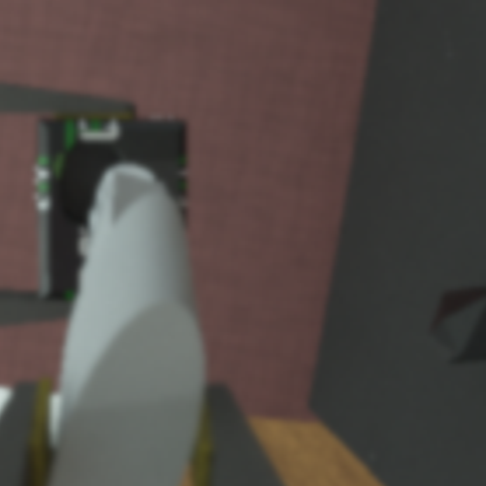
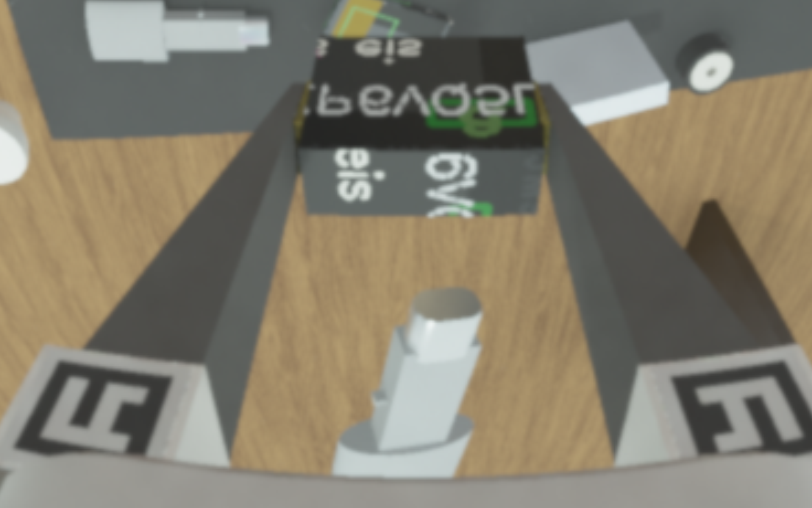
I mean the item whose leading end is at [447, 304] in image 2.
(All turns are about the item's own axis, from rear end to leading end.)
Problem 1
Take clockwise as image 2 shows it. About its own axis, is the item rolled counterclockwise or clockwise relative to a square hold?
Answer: counterclockwise
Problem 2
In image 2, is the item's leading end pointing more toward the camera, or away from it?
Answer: toward
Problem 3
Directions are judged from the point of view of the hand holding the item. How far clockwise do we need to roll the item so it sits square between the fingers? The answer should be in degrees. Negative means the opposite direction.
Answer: -16
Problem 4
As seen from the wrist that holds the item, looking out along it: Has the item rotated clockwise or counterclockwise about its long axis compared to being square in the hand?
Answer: clockwise
